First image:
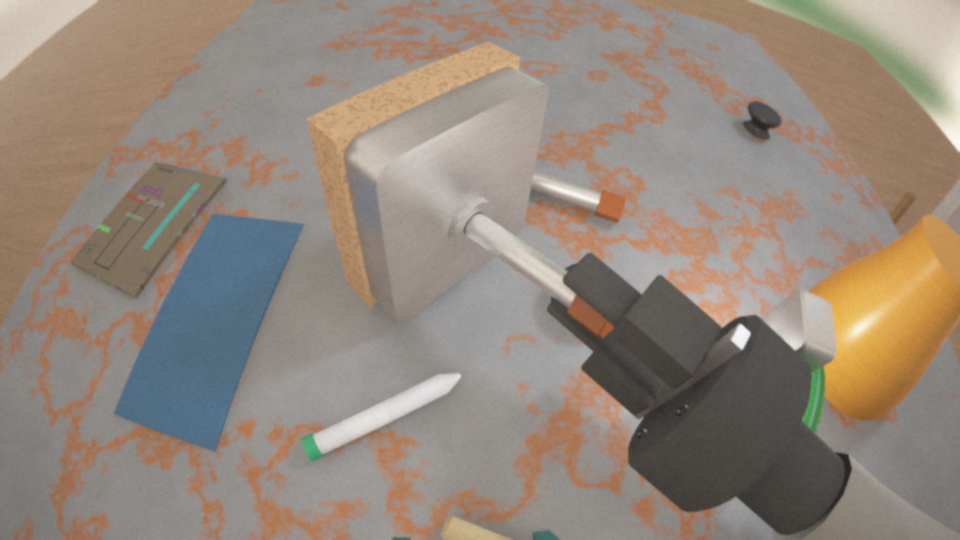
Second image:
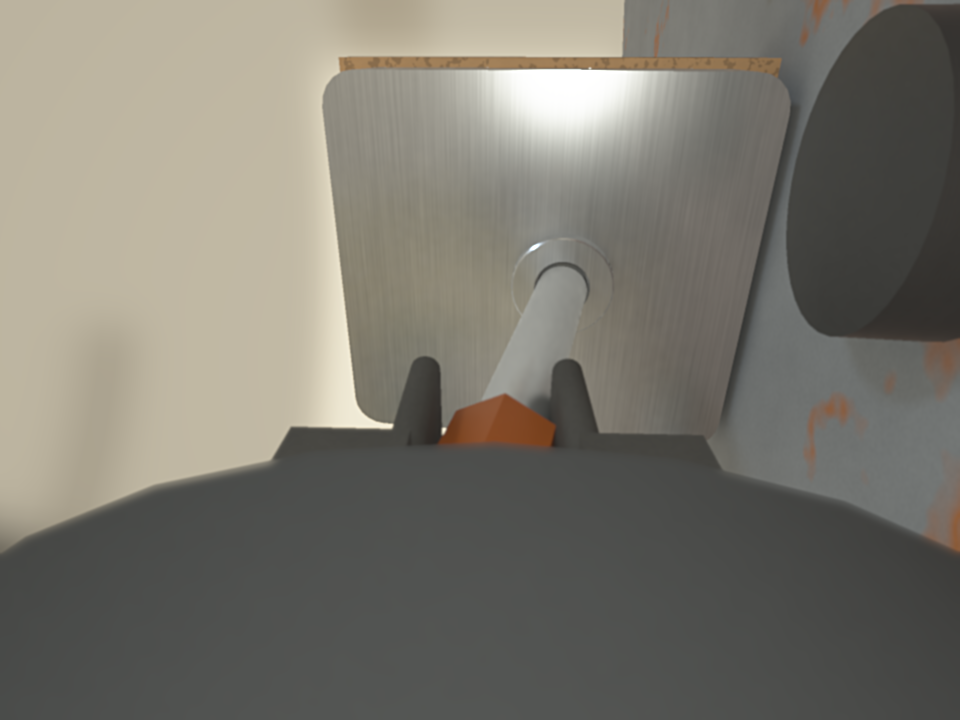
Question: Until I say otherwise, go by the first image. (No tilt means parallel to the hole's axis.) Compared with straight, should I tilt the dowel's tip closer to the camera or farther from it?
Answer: Closer to the camera.
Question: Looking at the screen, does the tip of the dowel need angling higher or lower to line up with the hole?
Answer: Higher
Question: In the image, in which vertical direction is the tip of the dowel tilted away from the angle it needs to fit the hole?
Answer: Down
